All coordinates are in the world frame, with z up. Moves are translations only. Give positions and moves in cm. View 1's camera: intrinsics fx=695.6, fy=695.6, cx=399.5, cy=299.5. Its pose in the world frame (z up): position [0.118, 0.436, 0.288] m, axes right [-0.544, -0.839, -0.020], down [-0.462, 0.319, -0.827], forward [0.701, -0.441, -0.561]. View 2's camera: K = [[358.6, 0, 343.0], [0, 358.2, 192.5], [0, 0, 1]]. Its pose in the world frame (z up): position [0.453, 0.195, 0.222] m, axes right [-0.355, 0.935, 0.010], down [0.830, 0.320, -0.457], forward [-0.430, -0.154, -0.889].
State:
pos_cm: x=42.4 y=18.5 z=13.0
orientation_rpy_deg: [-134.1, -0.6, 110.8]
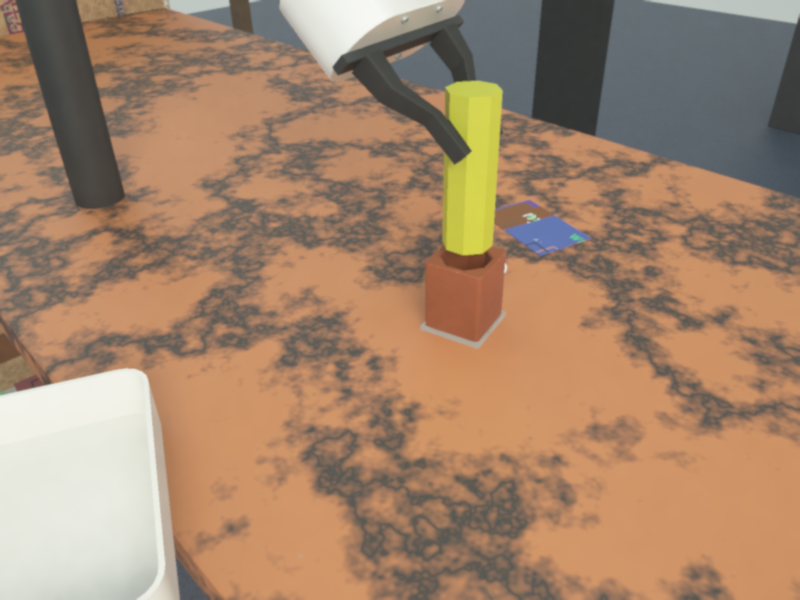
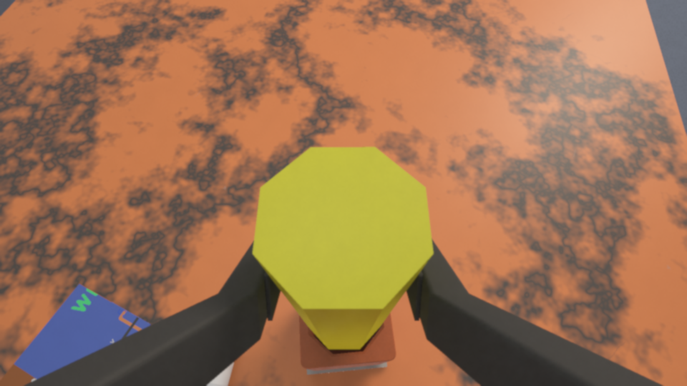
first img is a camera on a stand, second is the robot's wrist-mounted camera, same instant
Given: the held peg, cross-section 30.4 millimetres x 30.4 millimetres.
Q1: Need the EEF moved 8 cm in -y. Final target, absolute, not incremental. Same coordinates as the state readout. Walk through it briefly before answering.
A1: Now at x=42.4 y=18.5 z=13.0
Move by x=0.0 y=-8.0 z=0.0
x: 42.4 + 0.0 = 42.4
y: 18.5 - 8.0 = 10.5
z: 13.0 + 0.0 = 13.0
Final answer: x=42.4 y=10.5 z=13.0
